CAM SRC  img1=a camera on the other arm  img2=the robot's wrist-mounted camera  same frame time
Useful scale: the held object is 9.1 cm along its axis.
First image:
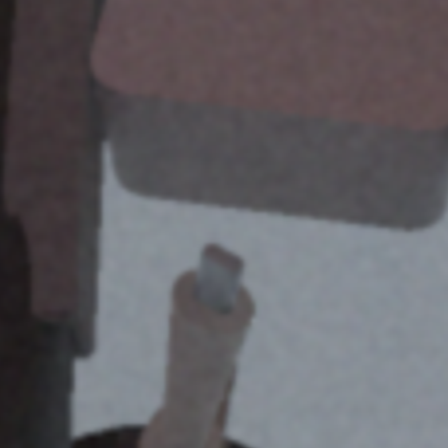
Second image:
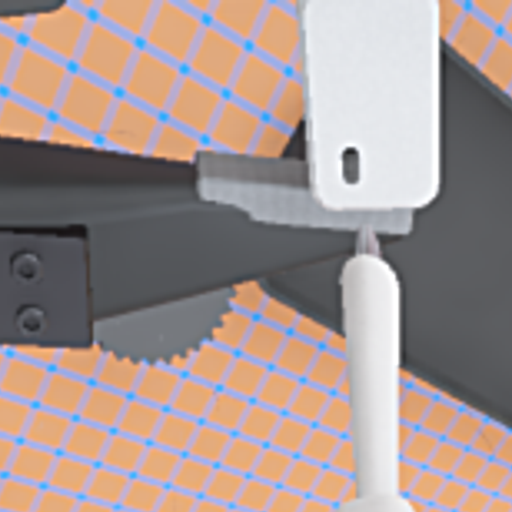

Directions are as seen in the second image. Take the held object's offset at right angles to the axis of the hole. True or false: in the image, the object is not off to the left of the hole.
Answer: True

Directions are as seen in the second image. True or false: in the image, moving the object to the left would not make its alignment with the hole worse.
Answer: True

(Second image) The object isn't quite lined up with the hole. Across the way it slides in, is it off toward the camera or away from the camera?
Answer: toward

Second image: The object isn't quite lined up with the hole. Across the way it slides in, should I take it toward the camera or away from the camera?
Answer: away

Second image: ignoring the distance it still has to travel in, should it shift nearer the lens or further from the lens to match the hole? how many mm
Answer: further from the lens, 1 mm

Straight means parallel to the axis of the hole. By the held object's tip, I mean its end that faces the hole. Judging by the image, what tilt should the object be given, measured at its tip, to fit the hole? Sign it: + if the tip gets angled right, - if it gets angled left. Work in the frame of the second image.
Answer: -2°

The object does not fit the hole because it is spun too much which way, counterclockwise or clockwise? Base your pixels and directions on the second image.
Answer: counterclockwise

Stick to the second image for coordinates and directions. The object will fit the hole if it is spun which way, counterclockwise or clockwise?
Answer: clockwise

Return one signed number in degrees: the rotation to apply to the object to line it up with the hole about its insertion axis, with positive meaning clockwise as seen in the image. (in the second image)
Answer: 18

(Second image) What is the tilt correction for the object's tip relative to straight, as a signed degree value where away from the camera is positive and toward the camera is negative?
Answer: +9°

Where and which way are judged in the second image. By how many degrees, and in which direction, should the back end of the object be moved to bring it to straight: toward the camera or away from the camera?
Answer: 9°, toward the camera

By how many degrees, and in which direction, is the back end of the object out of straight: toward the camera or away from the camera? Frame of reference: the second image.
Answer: 9°, away from the camera
